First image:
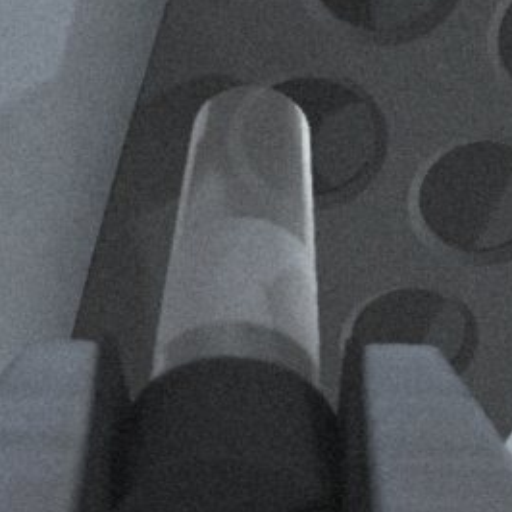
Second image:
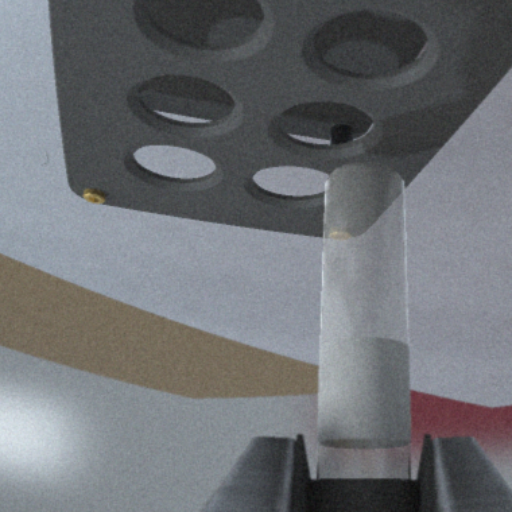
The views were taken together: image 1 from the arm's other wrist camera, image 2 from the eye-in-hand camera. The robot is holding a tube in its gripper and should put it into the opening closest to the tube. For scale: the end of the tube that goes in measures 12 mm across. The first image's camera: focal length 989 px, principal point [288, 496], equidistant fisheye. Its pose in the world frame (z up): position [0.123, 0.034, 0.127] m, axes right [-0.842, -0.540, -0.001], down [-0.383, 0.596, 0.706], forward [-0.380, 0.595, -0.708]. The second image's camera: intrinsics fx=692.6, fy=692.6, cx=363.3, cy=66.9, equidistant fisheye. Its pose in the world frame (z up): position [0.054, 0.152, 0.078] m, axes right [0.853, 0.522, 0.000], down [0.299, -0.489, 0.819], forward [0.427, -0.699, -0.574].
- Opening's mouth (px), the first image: [308, 142]
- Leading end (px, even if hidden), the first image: [251, 133]
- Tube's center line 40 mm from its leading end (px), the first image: [234, 390]
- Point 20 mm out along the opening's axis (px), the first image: [311, 229]
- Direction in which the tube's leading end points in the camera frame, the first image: [0.00, -0.74, 0.67]
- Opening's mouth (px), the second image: [325, 132]
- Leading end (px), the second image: [364, 179]
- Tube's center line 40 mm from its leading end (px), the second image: [364, 446]
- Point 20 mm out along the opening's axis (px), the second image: [321, 257]
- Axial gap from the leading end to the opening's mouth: 6.2 mm
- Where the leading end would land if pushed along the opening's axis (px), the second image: [364, 144]
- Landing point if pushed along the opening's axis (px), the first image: [253, 110]

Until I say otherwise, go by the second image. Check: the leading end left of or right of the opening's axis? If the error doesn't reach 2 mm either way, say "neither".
Right

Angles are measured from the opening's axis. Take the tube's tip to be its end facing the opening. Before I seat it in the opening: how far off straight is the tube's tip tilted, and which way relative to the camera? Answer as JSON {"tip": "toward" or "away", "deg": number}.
{"tip": "away", "deg": 3}

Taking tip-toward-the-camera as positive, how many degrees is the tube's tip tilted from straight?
-3 degrees

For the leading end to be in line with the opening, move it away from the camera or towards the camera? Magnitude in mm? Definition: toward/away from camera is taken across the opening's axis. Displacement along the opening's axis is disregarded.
Towards, 3.5 mm

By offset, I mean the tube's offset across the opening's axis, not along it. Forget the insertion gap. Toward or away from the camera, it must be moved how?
Toward the camera

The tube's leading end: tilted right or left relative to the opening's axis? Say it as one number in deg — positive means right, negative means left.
0

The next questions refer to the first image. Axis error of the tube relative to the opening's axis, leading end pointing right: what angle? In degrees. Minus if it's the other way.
0

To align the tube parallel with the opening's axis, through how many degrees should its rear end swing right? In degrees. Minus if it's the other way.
0
